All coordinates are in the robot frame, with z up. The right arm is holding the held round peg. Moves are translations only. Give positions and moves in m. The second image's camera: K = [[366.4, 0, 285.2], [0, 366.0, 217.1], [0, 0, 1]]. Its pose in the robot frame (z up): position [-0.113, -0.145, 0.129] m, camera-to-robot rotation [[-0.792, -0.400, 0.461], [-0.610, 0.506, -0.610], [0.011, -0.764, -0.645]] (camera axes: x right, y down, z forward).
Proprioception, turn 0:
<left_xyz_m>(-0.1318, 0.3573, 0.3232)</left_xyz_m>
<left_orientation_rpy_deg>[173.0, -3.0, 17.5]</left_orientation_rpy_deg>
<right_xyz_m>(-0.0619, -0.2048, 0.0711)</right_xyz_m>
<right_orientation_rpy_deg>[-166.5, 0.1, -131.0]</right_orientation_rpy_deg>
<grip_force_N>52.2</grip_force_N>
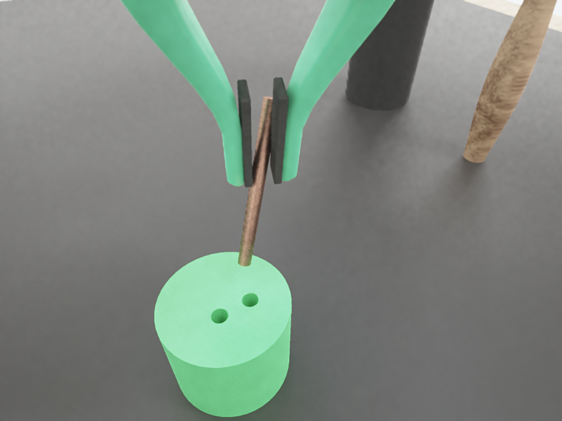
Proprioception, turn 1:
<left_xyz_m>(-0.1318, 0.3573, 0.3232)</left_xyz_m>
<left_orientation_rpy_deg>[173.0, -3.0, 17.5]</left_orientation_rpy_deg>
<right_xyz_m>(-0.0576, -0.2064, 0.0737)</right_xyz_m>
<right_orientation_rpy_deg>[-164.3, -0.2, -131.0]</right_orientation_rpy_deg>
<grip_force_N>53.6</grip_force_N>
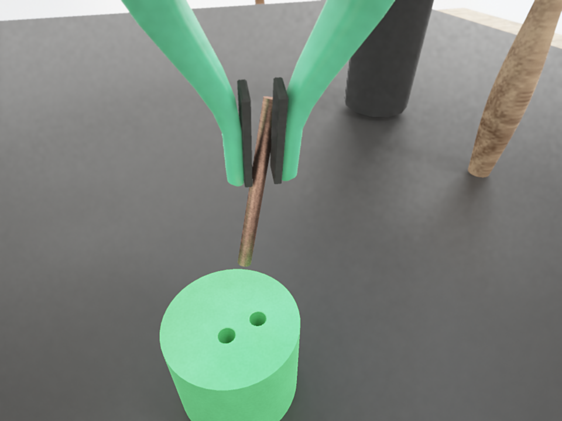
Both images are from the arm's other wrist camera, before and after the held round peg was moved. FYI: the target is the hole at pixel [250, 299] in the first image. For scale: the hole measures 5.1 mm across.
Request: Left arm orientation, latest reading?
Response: [173.0, -3.0, 17.5]

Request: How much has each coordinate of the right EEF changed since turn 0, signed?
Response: (0.0043, -0.0016, 0.0026)

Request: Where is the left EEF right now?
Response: (-0.1318, 0.3573, 0.3232)
